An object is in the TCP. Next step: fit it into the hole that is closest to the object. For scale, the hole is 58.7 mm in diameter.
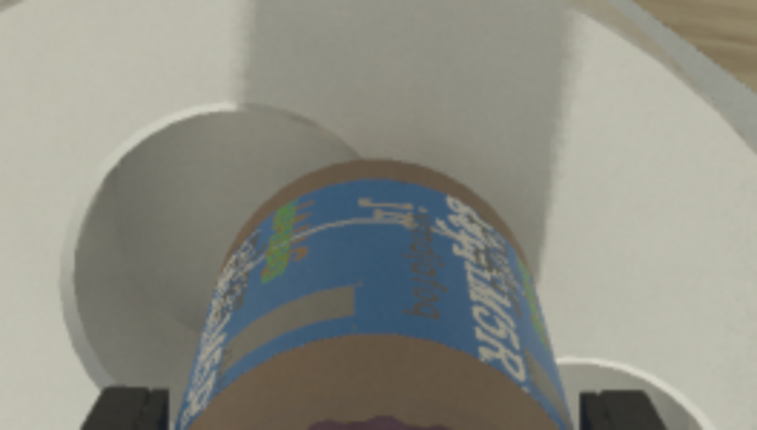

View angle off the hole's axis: 26.0°
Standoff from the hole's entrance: 3.8 mm
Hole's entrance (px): (234, 277)
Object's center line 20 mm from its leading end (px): (374, 383)
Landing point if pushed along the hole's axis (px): (375, 303)
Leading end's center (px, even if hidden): (375, 313)

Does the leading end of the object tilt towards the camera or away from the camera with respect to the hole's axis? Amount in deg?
2.3° towards

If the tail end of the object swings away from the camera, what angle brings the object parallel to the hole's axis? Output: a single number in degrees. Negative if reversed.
-2.3

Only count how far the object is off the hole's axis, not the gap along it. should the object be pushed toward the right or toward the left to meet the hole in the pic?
toward the left
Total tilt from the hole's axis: 2.3°
